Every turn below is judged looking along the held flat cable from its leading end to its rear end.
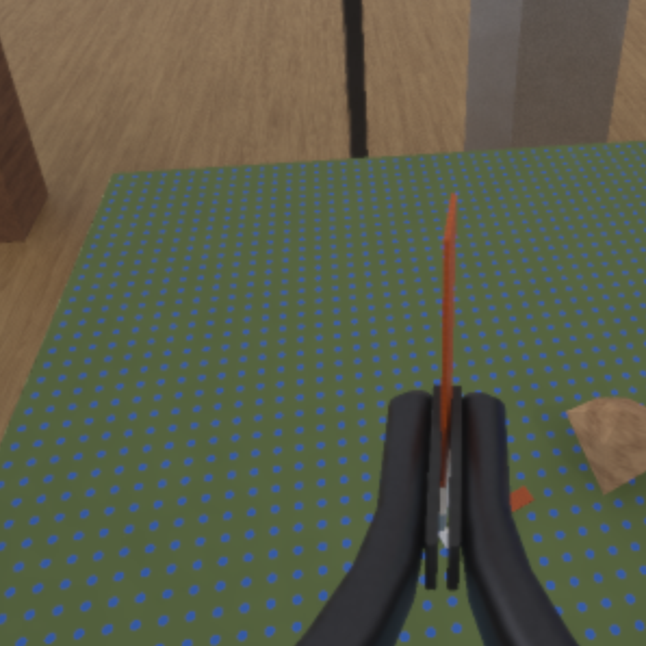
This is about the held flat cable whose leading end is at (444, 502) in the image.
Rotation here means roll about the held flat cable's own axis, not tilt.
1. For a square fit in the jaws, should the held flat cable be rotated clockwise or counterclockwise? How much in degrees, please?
clockwise, 4°

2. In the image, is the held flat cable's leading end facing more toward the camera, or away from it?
away

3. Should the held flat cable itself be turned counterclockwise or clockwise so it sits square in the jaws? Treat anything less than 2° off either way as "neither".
clockwise
